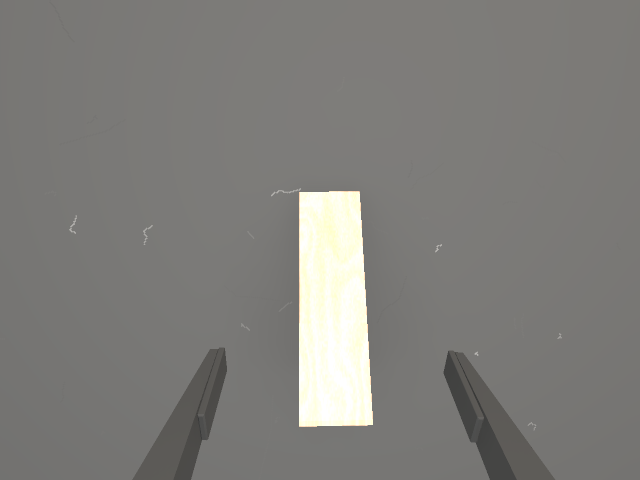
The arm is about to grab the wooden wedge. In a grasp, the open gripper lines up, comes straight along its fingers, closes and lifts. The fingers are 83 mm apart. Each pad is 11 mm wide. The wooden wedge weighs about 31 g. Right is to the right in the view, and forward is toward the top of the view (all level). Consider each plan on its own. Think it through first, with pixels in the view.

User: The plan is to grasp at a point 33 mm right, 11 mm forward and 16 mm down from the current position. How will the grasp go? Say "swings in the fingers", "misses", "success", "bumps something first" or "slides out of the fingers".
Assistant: Open fingertips: (313, 317) and (510, 320)
Their height above the table: 17 mm
Way in: a finger hits the wooden wedge at (311, 362).
Answer: bumps something first

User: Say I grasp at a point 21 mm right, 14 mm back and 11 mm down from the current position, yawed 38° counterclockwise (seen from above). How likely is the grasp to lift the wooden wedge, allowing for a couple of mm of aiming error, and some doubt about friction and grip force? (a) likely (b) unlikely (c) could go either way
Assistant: Open fingertips: (305, 438) and (467, 320)
Their height above the table: 22 mm
Way in: clear.
The fingers overlap it by 15 mm from their tips.
They meet a corner or a slope.
That's too steep for friction to hold.
Answer: b

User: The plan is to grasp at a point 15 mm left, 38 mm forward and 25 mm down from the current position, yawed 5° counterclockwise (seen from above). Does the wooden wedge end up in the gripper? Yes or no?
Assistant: Open fingertips: (202, 257) and (395, 244)
Their height above the table: 9 mm
Way in: clear.
The fingers overlap it by 15 mm from their tips.
Width at the pads: 28 mm
Once gripped, the pads press on it about 10° from head-on.
Weight: about 31 g
Center of mass: (331, 320)
The pads can hold that.
Answer: Yes

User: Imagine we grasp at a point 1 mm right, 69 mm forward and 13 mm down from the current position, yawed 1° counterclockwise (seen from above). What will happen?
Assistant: Open fingertips: (231, 178) and (443, 178)
Their height above the table: 20 mm
Way in: clear.
Between the pads: nothing. They close 19 mm to the side of it.
Answer: The fingers miss it, and close on air.

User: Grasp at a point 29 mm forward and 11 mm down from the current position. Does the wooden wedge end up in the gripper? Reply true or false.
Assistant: Open fingertips: (229, 277) and (438, 281)
Their height above the table: 23 mm
Way in: clear.
The fingers overlap it by 3 mm from their tips.
Width at the pads: 25 mm
Once gripped, the pads press on it head-on.
Weight: about 31 g
Center of mass: (331, 320)
The pads can hold that.
Answer: true
